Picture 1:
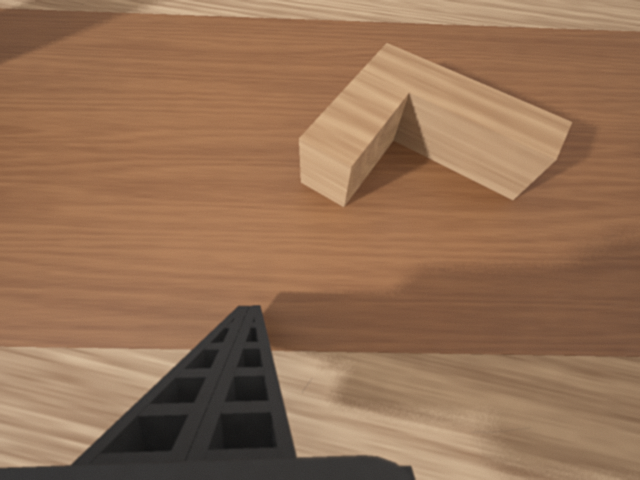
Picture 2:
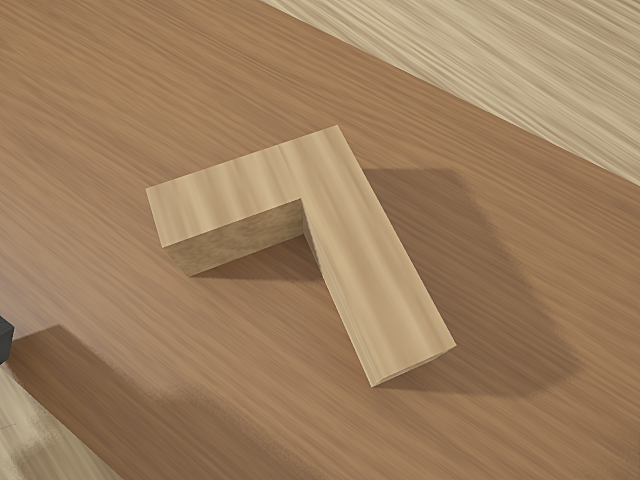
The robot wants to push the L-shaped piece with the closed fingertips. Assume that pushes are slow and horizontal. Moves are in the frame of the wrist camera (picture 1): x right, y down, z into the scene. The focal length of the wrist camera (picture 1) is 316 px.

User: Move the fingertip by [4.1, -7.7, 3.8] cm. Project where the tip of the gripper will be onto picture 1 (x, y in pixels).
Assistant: [344, 158]

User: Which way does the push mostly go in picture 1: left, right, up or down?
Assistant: up

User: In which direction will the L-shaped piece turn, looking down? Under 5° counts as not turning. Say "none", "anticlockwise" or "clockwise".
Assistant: clockwise
